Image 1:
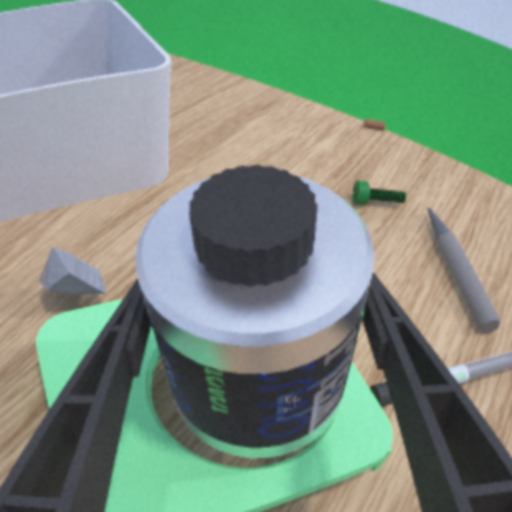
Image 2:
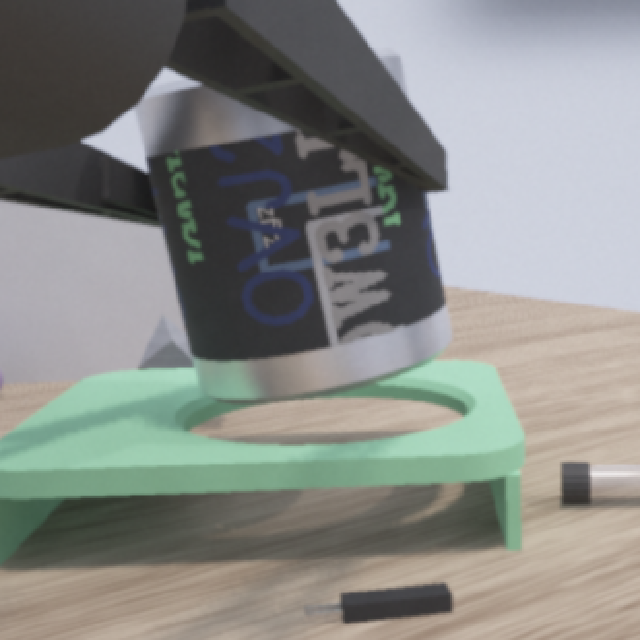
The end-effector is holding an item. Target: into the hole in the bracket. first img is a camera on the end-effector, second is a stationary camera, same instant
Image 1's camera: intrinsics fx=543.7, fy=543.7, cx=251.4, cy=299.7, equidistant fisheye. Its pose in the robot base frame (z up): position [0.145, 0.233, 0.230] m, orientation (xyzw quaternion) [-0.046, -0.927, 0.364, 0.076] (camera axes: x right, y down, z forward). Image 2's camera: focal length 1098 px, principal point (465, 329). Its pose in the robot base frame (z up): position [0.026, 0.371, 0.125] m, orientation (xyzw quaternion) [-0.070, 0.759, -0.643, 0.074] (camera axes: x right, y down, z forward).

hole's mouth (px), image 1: (243, 381)
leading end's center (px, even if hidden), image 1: (258, 380)
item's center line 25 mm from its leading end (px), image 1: (257, 340)
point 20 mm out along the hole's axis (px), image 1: (248, 348)
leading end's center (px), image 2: (328, 367)
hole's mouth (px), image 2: (327, 405)
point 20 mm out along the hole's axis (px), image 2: (324, 325)
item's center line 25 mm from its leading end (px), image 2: (307, 264)
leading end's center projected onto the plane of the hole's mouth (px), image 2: (330, 413)
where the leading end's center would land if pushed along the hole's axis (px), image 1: (254, 397)
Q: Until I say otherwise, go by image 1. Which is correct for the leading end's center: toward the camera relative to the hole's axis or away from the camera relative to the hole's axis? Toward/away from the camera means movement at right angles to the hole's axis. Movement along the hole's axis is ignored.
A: toward
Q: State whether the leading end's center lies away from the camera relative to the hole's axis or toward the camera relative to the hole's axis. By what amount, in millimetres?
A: 6.2 mm toward
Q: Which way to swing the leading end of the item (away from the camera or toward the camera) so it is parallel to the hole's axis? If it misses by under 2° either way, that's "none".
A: toward
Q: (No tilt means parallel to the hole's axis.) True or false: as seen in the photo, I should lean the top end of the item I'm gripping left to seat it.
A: False
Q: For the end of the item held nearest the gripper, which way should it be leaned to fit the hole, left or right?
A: right
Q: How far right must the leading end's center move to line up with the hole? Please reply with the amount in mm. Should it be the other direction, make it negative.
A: -5.2
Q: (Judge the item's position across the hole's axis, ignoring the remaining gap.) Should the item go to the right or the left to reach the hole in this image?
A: The left
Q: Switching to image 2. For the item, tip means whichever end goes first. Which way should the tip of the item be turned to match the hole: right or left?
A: Left
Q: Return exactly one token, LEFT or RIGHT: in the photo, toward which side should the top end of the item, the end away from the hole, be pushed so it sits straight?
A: RIGHT
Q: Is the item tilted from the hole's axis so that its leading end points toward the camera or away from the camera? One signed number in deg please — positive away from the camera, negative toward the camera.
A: 1.0
